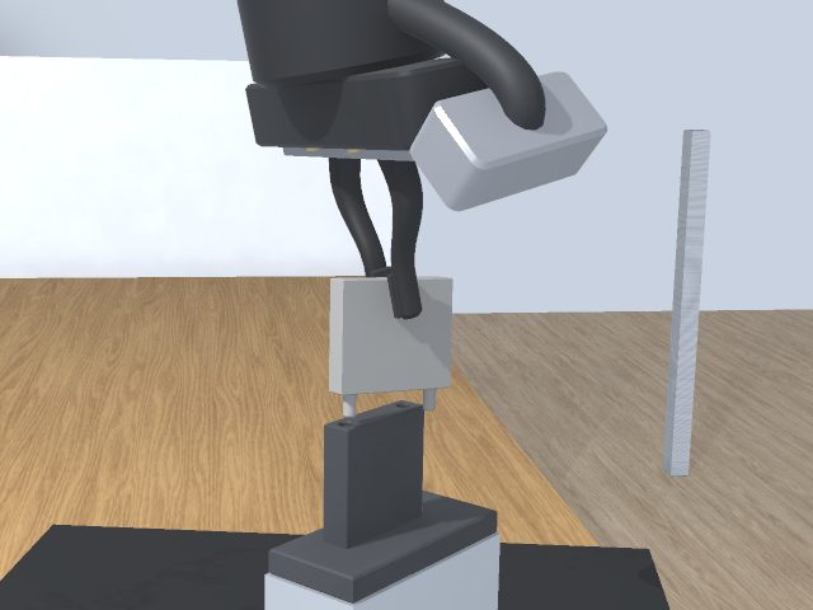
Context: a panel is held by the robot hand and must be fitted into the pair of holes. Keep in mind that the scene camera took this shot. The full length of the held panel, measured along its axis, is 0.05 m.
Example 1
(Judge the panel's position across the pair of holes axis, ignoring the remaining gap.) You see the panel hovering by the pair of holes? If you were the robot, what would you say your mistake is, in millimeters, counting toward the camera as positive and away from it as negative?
+10.9 mm

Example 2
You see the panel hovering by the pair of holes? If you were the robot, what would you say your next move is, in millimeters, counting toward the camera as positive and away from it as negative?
-10.9 mm

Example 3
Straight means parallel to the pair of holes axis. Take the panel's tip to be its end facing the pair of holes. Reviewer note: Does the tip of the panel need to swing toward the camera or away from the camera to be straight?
The tip needs to swing 6° away from the camera.

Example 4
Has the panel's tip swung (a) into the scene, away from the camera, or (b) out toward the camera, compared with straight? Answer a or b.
b

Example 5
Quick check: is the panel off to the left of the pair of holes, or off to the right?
It's off to the right.

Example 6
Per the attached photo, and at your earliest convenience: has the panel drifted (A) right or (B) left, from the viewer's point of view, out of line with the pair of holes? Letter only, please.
A

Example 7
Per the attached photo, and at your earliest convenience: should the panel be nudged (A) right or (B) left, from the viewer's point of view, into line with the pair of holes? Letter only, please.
B
